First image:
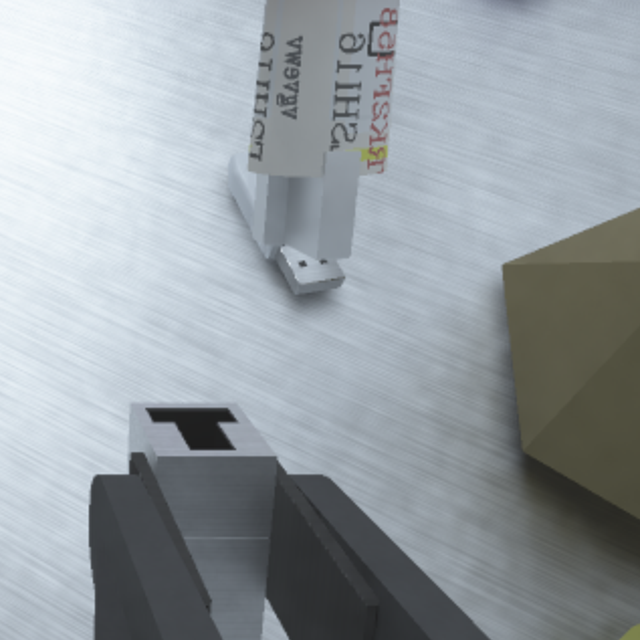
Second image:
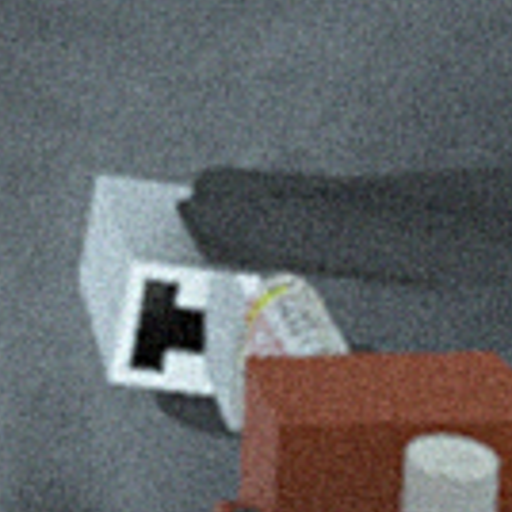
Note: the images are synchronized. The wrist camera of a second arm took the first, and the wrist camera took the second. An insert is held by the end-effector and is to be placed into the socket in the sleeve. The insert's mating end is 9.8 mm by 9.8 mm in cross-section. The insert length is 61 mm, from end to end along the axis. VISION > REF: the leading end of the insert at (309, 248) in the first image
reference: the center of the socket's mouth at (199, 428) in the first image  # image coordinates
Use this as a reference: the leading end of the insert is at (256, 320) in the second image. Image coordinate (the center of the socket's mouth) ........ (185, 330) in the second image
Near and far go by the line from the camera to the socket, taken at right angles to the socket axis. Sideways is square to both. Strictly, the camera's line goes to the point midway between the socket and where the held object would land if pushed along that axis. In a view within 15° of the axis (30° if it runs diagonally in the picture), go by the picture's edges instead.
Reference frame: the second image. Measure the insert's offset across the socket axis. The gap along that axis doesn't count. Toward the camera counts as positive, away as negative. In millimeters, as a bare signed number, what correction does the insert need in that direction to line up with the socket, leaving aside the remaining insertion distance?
-9.5
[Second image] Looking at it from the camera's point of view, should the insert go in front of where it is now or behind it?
behind
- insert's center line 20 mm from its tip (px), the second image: (308, 416)
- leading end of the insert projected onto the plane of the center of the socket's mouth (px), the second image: (208, 231)
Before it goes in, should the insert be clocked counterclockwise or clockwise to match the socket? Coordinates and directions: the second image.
clockwise
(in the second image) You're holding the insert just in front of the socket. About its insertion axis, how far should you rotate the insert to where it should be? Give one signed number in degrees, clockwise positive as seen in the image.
+9°
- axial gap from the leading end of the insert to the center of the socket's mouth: 23.9 mm
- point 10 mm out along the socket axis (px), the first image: (204, 354)
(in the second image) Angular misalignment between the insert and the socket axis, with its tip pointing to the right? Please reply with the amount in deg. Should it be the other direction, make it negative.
0
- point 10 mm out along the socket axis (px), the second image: (202, 369)
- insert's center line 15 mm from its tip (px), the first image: (320, 126)
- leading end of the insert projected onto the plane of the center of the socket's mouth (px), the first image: (292, 429)
